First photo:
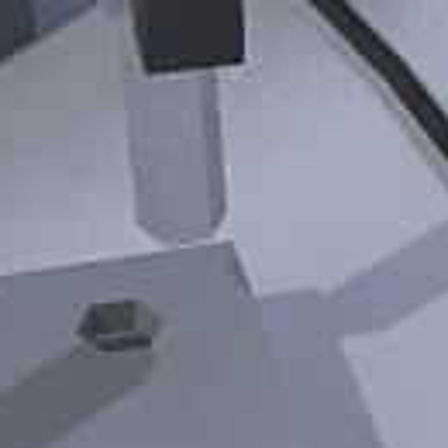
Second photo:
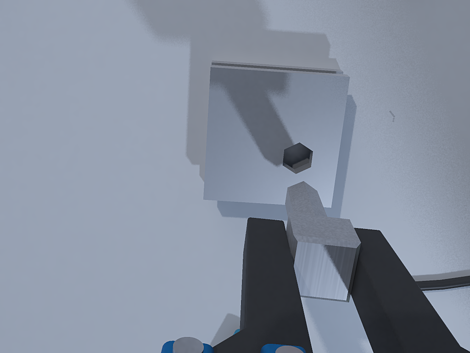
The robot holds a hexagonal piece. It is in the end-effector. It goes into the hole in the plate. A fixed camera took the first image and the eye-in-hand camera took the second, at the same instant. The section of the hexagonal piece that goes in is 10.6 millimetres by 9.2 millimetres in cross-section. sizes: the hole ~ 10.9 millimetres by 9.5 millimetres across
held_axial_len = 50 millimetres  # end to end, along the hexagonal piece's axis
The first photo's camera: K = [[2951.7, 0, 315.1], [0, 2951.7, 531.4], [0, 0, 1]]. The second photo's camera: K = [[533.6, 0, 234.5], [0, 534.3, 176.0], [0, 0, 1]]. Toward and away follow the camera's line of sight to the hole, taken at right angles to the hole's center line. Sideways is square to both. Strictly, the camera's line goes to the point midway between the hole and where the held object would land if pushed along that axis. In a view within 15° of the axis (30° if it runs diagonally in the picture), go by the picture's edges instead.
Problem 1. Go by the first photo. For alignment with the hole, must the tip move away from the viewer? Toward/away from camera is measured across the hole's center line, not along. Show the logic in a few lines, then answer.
The first photo: tip at [182, 223], hole at [120, 325]
The second photo: tip at [300, 196], hole at [297, 158]
Let g be the gap along the axis, d the offset away from the first photo's camera, and s the offset to the right in the first photo
s ≈ 7.9 mm
In the first photo it looks 11.4 mm out along the axis: 0.79 g + 0.61 d - 0.01 s = 11.4
In the second photo it looks -3.3 mm across the axis (right is positive): 0.81 d - 0.59 s = -3.3
Solving: g = 13.2 mm, d = 1.7 mm
=> no
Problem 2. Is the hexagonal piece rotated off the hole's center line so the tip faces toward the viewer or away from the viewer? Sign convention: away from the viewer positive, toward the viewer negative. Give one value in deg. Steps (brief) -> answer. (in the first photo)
Tip at [182, 223]
20 mm back along its center line: [170, 82]
If it were straight, that would be at [176, 78]
The difference has a component of 4.1 px toward the viewer
At about 4.97 px/mm, that's 4.1 / 4.97 = 0.8 mm
Its back end leans asin(0.8 / 20) = 2° that way, so its tip points away from the viewer
=> +2
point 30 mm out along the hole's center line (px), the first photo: [107, 113]
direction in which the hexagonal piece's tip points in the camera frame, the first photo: [0.04, 0.71, 0.70]
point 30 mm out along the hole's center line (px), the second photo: [310, 192]
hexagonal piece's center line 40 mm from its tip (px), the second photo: [316, 252]
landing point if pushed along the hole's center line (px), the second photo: [295, 181]
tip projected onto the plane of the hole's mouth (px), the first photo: [186, 313]
